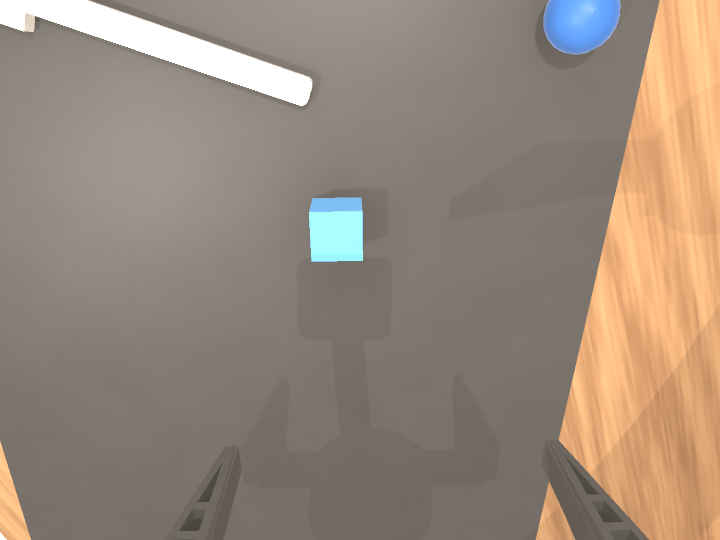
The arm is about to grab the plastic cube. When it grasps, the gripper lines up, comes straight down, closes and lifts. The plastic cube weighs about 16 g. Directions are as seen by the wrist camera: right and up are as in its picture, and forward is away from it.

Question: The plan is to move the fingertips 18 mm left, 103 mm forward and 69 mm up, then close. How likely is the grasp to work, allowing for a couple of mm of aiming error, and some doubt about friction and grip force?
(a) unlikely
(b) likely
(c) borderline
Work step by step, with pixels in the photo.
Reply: Open fingertips: (252, 237) and (430, 235)
Their height above the table: 31 mm
Way in: clear.
Between the pads: nothing. They close 5 mm short of it.
Answer: a

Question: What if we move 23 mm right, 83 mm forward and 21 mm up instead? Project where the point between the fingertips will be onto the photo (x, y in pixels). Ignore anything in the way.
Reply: (432, 341)

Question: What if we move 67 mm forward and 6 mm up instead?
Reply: (382, 381)

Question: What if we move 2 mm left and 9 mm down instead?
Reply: (386, 486)

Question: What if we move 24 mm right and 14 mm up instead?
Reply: (475, 406)
